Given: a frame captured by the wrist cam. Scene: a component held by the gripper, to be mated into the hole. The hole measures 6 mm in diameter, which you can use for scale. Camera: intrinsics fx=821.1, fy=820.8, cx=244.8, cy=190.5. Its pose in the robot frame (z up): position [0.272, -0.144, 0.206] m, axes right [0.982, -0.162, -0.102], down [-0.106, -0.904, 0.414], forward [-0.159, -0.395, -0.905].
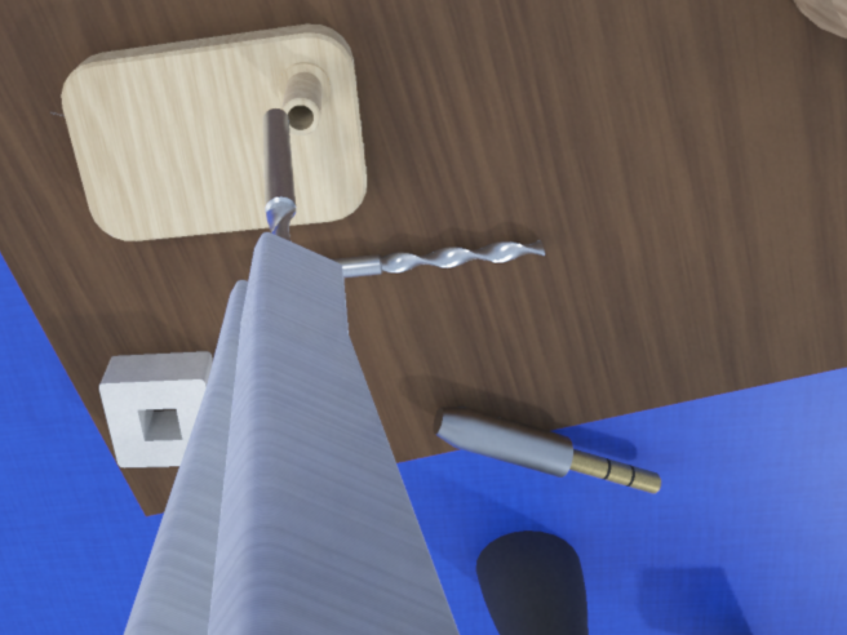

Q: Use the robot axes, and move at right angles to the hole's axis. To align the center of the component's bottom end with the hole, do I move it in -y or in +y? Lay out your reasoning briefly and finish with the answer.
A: Move right ≈ 5.3 mm, along [0.96, -0.29, 0.00]
Move away from the camera ≈ 0.9 mm, along [-0.29, -0.96, 0.00]
y: 5.3 × -0.29 + 0.9 × -0.96 = -2.4 mm
Final answer: -y
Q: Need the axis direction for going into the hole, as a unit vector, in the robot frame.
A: [0.00, 0.00, -1.00]
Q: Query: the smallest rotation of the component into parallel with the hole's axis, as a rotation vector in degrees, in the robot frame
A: [-9, -4, 0]
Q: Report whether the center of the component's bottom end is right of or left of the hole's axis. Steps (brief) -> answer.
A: Leading end at (275, 118), hole at (300, 117)
Gap along the axis ≈ 5.4 mm
Pushed straight in, it lands at (277, 110)
Its miss has a component of 24.0 px left
Scale that way ≈ 4.52 px/mm
Offset = 24.0 / 4.52 = 5.3 mm
Final answer: Left
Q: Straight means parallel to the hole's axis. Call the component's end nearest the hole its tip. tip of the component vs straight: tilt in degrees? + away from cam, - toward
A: -8°
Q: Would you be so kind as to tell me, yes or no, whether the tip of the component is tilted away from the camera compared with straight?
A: No
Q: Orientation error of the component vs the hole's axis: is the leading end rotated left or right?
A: Left
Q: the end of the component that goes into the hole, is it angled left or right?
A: left
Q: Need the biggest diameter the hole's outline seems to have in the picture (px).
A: 27 px
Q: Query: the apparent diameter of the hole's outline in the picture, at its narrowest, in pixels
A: 25 px
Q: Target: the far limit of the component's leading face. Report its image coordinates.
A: (274, 127)
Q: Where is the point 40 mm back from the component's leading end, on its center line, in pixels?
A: (281, 226)
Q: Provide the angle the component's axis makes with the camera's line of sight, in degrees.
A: 28°
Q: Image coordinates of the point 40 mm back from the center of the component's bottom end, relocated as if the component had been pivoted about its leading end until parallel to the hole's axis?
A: (259, 196)
